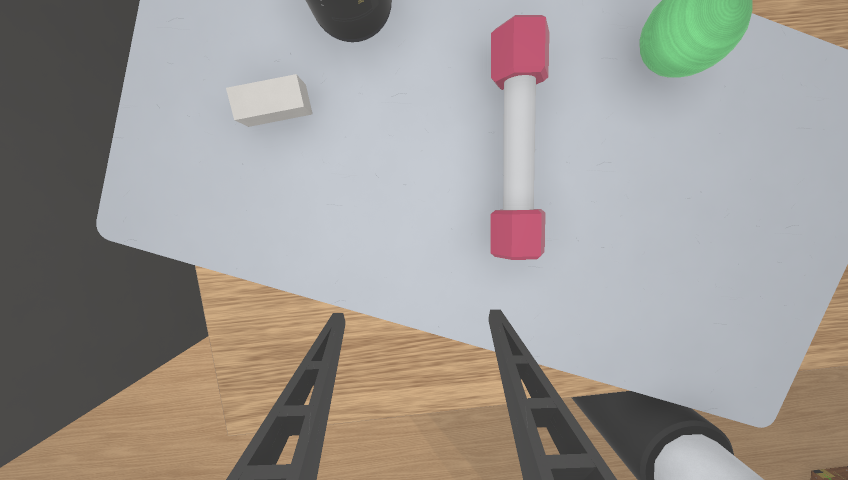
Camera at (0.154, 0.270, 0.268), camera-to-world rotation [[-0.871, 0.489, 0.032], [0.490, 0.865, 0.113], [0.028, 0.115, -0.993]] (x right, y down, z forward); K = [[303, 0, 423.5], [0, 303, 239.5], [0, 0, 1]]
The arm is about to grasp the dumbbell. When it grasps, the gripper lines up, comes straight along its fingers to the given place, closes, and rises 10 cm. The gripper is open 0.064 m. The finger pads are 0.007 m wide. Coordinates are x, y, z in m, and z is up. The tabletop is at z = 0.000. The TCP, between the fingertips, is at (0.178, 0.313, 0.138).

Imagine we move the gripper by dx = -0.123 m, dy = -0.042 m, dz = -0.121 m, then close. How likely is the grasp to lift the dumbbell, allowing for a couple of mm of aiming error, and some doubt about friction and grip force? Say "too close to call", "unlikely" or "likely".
likely

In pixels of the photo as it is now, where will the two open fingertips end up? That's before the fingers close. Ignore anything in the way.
(483, 145) and (562, 144)

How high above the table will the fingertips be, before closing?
0.018 m
